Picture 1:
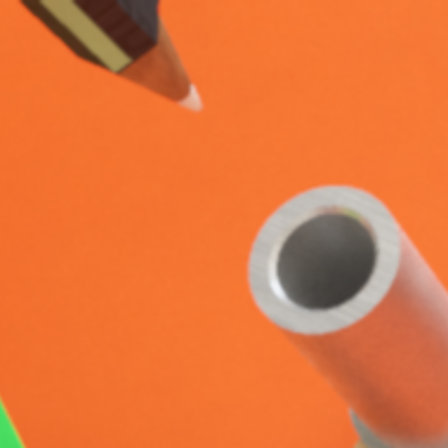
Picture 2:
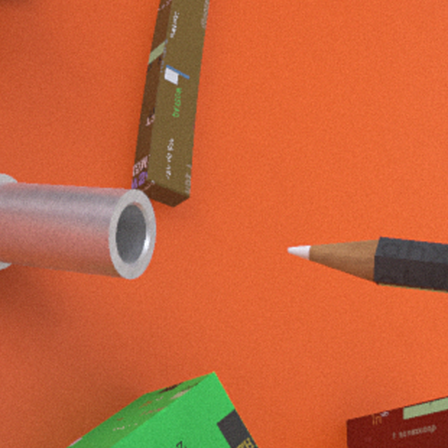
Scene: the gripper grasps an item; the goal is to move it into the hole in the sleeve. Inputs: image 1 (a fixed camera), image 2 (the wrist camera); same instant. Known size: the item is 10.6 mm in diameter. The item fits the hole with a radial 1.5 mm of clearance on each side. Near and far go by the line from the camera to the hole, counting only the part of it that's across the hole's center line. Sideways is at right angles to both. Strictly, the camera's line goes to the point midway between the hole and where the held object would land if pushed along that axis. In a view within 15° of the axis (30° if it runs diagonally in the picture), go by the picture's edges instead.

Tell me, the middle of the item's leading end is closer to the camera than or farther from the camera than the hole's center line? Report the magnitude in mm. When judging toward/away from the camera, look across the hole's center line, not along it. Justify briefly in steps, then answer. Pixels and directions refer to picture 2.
Picture 2: leading end at (288, 250), hole at (133, 234)
Picture 1: leading end at (197, 107), hole at (323, 259)
Let g be the gap along the axis, d the offset away from picture 2's camera, and s the offset downward in picture 2
s ≈ 0.6 mm
In picture 2 it looks 32.9 mm out along the axis: 0.84 g + 0.55 d = 32.9
In picture 1 it looks 21.8 mm out along the axis: 0.53 g - 0.77 d + 0.36 s = 21.8
Solving: g = 39.7 mm, d = -0.7 mm
Final answer: Closer, 0.7 mm

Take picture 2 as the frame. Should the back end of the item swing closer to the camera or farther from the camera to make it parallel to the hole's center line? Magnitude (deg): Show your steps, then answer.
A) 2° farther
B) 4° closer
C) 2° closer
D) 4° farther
If it were straight, the item would be seen about 70° from end-on
It's seen about 72° from end-on
Its back end leans 72 - 70 = 2° farther from the camera, so its leading end points closer to the camera
Final answer: C

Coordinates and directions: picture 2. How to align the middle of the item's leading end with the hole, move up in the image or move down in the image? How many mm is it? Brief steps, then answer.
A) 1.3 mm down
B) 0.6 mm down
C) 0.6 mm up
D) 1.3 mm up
Leading end at (288, 250), hole at (133, 234)
Gap along the axis ≈ 39.8 mm
Pushed straight in, it lands at (131, 237)
Its miss has a component of 2.8 px down in the image
Scale that way ≈ 4.4 px/mm
Offset = 2.8 / 4.4 = 0.6 mm
Final answer: C

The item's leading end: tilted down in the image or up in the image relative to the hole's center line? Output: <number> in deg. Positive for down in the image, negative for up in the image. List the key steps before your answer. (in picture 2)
Leading end at (288, 250)
30 mm back along its center line: (429, 266)
If it were straight, that would be at (429, 260)
The difference has a component of 6.7 px down in the image
At about 4.95 px/mm, that's 6.7 / 4.95 = 1.4 mm
Its back end leans asin(1.4 / 30) = 3° that way, so its leading end points up in the image
Final answer: -3

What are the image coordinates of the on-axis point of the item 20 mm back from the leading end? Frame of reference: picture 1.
(116, 25)

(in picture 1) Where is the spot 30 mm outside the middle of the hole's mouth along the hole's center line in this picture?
(236, 150)

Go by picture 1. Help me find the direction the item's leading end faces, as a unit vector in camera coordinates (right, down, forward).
[0.35, 0.24, 0.90]

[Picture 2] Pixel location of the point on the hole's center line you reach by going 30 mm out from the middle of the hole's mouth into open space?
(248, 244)

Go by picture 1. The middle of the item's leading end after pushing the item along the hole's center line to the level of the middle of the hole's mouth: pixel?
(318, 256)

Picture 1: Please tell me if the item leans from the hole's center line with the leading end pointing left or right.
Right
